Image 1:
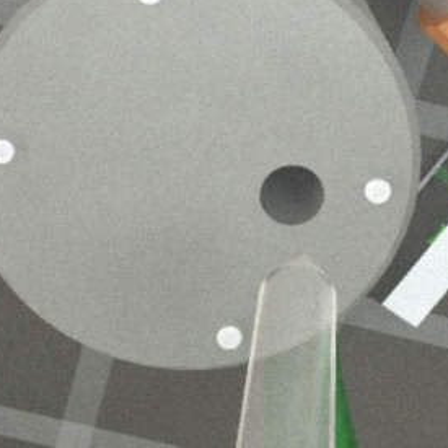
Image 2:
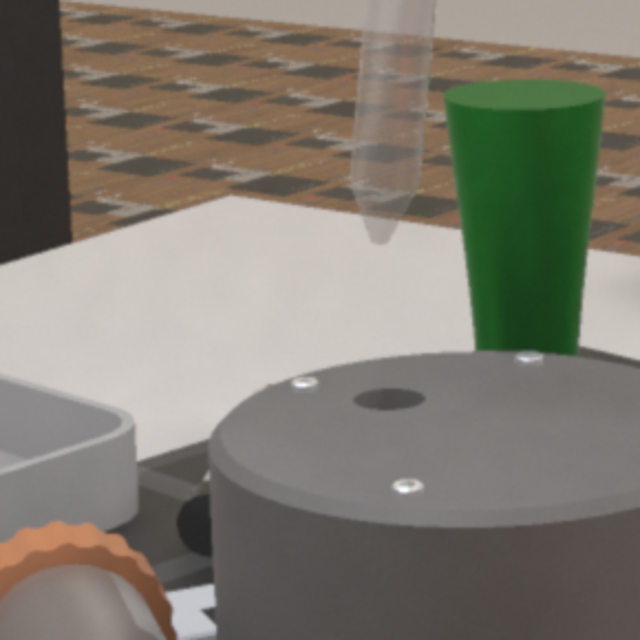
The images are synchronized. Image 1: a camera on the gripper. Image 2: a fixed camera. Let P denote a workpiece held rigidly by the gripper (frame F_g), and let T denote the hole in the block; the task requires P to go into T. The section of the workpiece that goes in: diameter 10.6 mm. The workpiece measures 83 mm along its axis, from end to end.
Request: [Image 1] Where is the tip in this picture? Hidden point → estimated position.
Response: [300, 260]
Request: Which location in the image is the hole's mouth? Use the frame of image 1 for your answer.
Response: [292, 195]
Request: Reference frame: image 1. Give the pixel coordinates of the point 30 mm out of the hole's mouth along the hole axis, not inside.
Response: [302, 289]
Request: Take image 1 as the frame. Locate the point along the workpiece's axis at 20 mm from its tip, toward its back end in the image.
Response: [293, 347]
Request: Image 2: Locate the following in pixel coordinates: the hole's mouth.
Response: [389, 399]
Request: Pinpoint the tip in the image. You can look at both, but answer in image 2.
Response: [379, 242]
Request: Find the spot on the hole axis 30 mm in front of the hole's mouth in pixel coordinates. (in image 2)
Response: [384, 213]
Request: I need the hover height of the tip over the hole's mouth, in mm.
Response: 25.9
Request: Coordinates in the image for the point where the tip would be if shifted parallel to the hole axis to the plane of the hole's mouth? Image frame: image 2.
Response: [382, 403]
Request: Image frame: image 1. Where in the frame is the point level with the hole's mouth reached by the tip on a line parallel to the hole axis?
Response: [291, 184]
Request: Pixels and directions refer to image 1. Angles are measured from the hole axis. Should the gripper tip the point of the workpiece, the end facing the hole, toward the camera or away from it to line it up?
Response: Away from it
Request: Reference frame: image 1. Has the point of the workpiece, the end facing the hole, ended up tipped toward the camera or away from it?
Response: Toward the camera
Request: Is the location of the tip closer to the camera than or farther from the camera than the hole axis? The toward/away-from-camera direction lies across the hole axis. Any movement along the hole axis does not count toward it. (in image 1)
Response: Closer
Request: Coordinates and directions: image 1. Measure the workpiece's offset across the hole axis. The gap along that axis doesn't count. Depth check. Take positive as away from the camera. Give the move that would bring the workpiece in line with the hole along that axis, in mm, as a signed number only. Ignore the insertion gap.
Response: +2.1
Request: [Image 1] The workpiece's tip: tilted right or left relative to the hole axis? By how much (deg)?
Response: 6° right
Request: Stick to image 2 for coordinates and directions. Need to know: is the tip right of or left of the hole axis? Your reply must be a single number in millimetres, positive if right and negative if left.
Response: -1.0
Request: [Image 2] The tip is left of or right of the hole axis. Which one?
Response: Left
